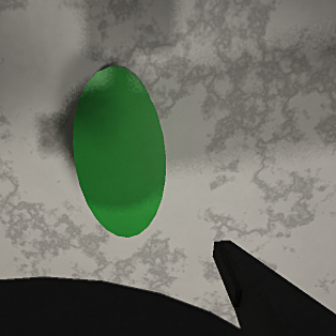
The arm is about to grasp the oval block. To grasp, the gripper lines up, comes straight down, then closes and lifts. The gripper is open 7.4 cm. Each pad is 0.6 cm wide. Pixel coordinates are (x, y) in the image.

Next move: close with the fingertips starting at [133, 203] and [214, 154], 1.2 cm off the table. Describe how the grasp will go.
A finger hits the oval block on the way in.
